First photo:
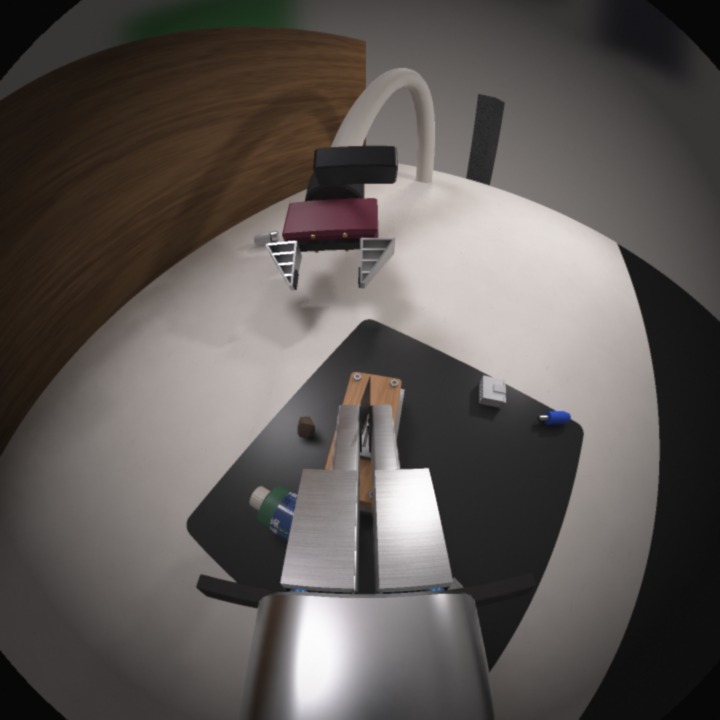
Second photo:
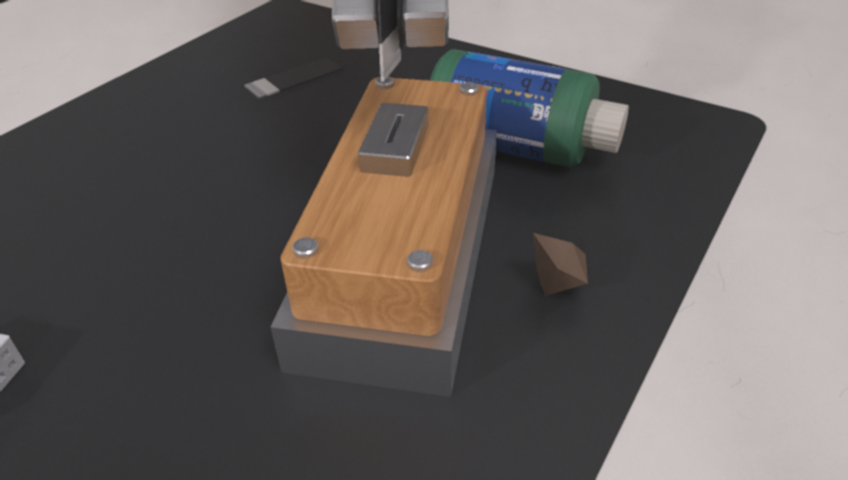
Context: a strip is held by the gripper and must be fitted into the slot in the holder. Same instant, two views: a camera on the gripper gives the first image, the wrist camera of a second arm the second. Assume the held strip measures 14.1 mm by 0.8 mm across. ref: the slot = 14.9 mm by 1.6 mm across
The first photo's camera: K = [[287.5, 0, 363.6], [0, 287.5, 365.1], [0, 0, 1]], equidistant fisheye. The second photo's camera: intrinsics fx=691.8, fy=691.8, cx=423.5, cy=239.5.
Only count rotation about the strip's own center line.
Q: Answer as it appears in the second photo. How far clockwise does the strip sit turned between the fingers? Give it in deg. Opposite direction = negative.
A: 18
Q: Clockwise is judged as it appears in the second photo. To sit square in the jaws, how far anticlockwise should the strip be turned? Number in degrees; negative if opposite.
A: 18
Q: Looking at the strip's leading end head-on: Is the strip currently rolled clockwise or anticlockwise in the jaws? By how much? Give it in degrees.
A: Anticlockwise, 18 deg
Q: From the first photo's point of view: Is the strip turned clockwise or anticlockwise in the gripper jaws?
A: Clockwise
